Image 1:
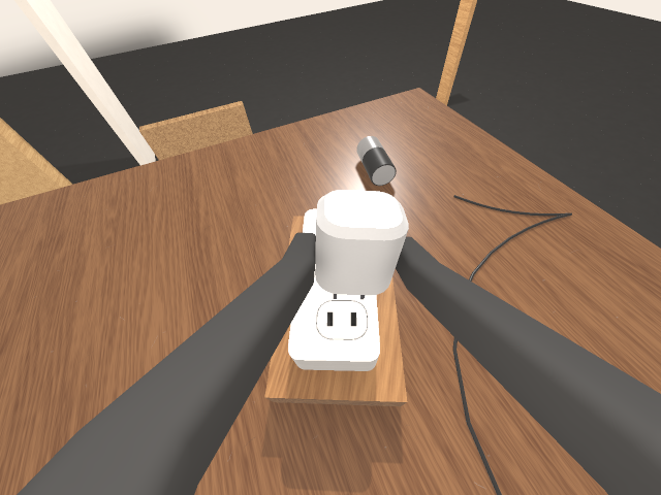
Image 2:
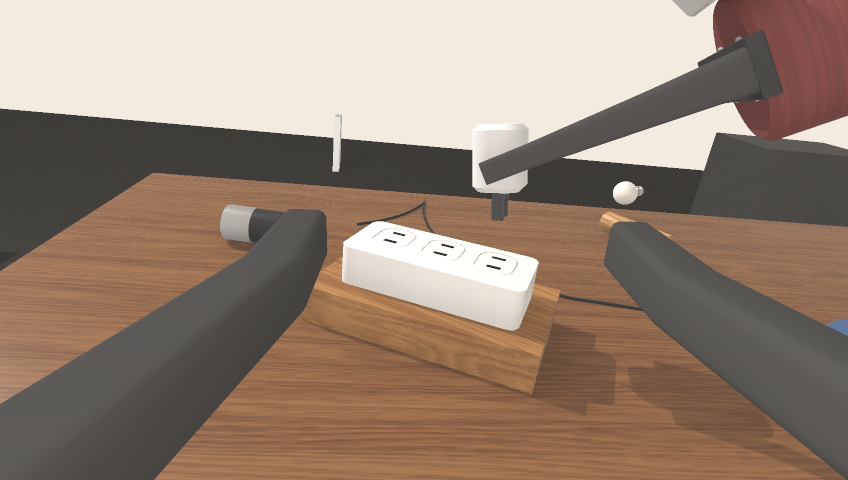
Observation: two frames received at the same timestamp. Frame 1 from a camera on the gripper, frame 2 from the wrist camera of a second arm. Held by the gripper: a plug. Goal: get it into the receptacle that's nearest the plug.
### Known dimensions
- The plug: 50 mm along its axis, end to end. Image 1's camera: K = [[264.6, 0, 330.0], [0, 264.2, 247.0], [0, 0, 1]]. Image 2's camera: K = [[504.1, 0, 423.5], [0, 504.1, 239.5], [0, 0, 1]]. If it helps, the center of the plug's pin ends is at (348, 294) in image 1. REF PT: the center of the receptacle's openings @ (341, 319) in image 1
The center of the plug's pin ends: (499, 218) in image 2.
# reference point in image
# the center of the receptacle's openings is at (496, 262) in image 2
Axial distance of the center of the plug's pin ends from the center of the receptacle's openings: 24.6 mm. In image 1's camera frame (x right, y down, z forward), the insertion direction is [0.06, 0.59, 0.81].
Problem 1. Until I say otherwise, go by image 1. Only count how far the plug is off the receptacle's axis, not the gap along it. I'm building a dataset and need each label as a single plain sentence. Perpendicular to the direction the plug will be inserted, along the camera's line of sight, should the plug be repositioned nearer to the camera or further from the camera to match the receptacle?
It should be repositioned nearer to the camera.

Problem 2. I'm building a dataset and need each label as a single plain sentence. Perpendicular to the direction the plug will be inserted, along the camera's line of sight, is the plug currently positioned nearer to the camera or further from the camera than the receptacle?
It is positioned further from the camera.

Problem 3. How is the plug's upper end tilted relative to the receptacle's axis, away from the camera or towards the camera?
away

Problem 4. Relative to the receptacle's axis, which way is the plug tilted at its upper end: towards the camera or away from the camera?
away

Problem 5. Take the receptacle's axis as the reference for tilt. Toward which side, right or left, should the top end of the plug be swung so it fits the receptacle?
left

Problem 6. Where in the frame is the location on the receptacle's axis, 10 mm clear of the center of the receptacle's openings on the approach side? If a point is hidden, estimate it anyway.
(341, 311)

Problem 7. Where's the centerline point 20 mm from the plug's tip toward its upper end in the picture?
(352, 265)

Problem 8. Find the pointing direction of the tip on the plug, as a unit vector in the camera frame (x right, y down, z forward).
[-0.05, 0.72, 0.69]

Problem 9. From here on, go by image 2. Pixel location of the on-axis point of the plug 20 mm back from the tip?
(500, 181)

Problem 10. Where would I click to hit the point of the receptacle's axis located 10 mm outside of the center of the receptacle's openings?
(499, 246)

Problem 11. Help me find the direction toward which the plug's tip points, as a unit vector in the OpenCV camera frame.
[0.02, 0.97, 0.23]

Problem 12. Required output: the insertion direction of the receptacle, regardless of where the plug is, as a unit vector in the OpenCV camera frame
[-0.10, 0.92, 0.39]

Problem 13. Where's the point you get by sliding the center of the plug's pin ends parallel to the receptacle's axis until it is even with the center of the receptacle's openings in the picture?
(492, 259)

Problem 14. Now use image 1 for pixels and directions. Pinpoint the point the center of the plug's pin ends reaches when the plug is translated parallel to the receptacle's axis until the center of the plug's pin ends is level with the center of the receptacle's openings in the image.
(348, 314)

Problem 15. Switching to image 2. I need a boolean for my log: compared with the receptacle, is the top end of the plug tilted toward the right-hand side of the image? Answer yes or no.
no
